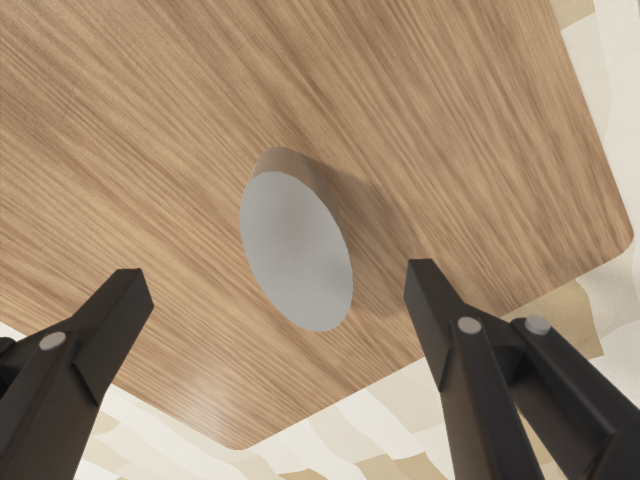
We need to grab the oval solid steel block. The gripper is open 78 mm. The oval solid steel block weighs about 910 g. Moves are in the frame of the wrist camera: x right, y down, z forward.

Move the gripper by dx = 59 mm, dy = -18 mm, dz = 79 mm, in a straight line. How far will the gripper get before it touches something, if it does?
About 67 mm

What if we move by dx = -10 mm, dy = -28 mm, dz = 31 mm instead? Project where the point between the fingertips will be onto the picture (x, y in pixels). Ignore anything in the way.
(263, 204)
